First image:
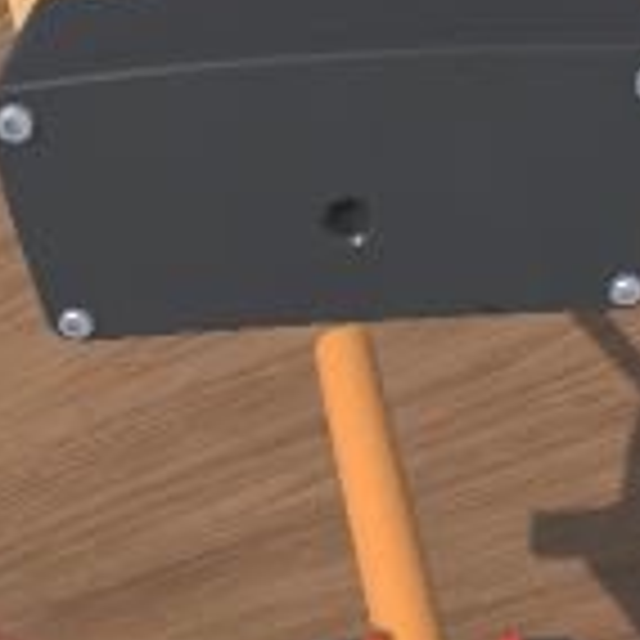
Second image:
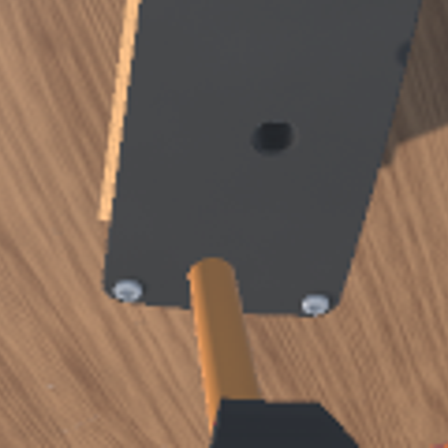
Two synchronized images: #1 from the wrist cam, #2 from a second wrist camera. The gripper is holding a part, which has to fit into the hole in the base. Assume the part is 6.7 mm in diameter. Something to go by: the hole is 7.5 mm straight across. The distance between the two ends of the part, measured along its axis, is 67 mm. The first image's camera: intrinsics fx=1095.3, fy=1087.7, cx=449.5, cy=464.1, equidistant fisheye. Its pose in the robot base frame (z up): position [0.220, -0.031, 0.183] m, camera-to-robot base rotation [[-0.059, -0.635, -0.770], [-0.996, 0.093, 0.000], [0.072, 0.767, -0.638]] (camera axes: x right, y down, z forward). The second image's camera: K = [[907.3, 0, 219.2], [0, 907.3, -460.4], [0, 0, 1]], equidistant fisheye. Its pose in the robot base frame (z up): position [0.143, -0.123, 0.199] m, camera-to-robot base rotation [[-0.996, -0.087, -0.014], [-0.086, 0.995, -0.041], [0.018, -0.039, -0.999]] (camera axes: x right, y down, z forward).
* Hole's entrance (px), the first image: [349, 220]
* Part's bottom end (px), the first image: [343, 345]
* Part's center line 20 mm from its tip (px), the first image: [375, 483]
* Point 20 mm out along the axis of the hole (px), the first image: [349, 310]
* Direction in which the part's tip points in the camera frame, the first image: [-0.22, -0.79, 0.58]
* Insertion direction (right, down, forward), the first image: [-0.07, -0.77, 0.64]
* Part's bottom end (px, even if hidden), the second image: [211, 273]
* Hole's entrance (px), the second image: [275, 138]
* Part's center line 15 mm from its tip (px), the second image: [221, 331]
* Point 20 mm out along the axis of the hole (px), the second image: [284, 202]
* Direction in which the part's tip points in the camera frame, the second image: [-0.10, 0.18, 0.98]
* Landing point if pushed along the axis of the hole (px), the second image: [209, 132]
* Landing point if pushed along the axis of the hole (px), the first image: [343, 152]

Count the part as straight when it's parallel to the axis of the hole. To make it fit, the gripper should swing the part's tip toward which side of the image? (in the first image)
Right

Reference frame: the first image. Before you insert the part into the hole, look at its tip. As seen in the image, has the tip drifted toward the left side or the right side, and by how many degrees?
The left side, 9 degrees

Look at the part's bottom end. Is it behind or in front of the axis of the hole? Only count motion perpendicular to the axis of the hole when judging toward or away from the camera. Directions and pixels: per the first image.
In front

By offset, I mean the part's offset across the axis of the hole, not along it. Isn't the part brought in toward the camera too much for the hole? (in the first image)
Yes

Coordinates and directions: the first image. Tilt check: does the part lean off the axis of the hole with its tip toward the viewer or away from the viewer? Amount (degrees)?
3° toward

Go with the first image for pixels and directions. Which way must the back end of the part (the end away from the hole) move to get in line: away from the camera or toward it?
Toward it

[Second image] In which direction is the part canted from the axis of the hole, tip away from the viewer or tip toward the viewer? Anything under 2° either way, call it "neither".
Away

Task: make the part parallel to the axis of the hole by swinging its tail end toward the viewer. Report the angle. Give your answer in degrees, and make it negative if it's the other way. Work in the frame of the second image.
-8
